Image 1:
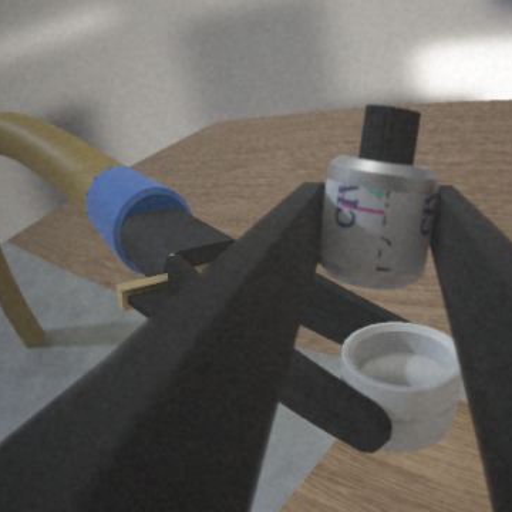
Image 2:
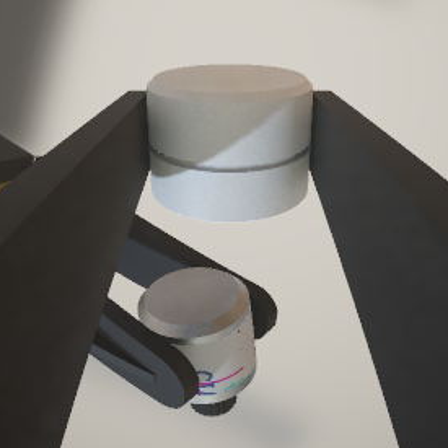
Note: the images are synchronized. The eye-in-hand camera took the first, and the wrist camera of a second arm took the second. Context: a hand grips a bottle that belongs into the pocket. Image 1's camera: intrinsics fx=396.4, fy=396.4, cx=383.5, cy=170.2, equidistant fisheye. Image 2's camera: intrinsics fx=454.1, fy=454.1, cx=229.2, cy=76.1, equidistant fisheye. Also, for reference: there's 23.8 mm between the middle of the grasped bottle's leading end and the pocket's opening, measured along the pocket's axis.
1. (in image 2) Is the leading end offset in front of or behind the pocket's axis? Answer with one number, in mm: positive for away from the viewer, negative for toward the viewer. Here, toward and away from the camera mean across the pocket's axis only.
-7
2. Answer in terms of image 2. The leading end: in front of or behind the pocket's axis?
in front
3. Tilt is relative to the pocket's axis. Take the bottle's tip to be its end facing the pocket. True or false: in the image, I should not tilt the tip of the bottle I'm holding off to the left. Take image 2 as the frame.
True
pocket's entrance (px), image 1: (404, 351)
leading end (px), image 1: (369, 273)
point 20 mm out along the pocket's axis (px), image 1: (412, 285)
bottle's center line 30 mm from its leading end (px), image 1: (388, 146)
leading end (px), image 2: (191, 294)
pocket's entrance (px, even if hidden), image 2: (229, 186)
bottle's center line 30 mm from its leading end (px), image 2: (209, 379)
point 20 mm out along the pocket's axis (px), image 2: (229, 263)
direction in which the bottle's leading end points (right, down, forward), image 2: [-0.11, -0.98, -0.19]
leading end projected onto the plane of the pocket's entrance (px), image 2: (187, 200)
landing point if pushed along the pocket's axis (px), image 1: (363, 355)
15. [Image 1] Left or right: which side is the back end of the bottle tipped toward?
Right
